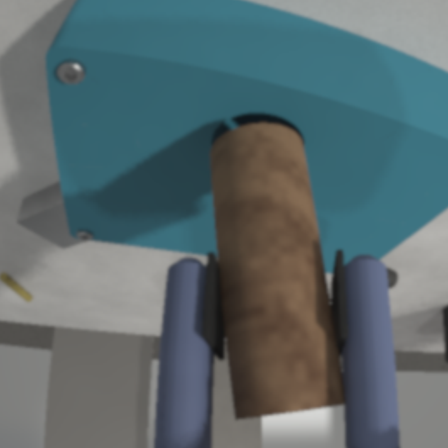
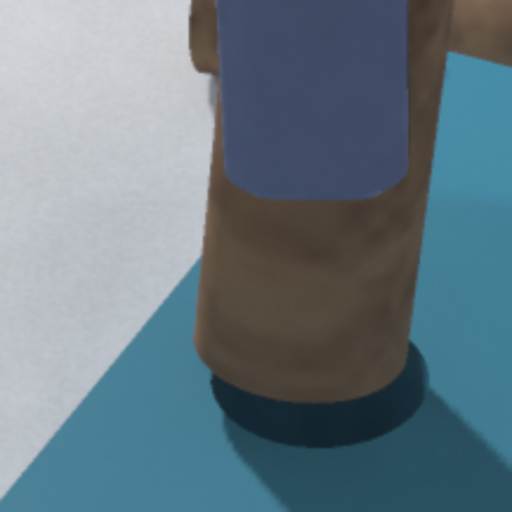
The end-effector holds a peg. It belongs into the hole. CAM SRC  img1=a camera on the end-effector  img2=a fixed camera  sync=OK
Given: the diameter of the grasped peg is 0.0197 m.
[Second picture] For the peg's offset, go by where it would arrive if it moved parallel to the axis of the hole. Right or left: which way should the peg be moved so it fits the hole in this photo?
right

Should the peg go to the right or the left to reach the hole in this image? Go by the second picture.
The right

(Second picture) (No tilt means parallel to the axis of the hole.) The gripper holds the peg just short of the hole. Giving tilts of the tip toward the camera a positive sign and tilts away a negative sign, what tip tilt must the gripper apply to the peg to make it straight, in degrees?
-7.3°

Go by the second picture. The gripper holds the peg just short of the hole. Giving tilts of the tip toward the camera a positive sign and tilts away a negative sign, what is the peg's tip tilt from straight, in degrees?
+7.3°

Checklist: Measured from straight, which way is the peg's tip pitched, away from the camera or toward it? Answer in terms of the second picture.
The tip is pitched 7.3° toward the camera.

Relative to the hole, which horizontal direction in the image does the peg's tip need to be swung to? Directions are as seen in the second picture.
Right

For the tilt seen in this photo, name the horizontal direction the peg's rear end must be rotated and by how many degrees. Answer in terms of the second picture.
Left, 4.8°

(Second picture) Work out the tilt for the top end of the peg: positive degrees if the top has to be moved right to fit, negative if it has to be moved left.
-4.8°
